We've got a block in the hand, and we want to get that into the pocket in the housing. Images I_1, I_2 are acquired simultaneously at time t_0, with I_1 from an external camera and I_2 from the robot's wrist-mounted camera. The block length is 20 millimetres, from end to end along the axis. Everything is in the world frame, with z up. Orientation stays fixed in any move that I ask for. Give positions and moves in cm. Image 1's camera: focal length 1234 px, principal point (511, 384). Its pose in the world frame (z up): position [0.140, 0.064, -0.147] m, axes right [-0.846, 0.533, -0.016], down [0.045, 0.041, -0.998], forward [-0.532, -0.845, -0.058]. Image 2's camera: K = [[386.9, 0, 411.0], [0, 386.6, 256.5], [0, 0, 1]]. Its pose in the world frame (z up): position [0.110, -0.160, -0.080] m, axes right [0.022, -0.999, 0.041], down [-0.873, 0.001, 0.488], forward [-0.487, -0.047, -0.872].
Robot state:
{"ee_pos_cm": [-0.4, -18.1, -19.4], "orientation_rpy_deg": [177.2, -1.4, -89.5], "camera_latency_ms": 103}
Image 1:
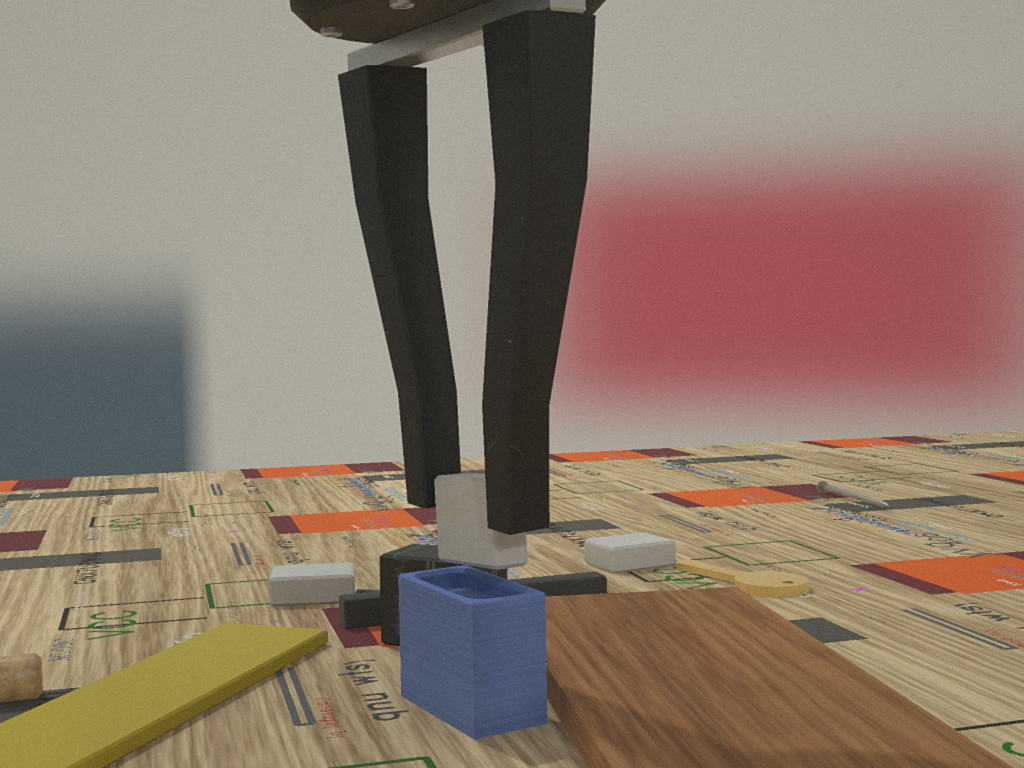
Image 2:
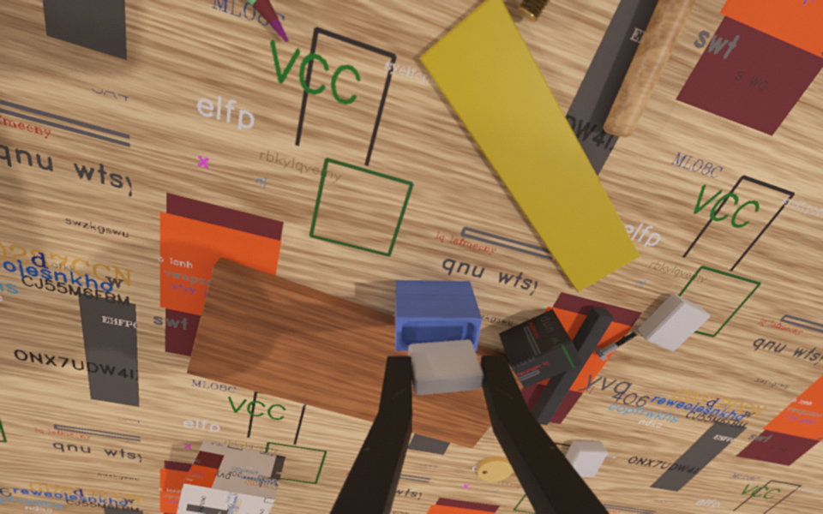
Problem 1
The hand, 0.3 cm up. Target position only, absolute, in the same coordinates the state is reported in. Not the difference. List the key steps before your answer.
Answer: Now at [-0.4, -18.1, -19.4]
Move by [0.0, 0.0, 0.3]
x: -0.4 + 0.0 = -0.4
y: -18.1 + 0.0 = -18.1
z: -19.4 + 0.3 = -19.1
So: [-0.4, -18.1, -19.1]

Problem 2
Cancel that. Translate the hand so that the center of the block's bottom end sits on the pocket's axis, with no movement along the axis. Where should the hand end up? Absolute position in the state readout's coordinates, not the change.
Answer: [0.0, -18.1, -19.4]
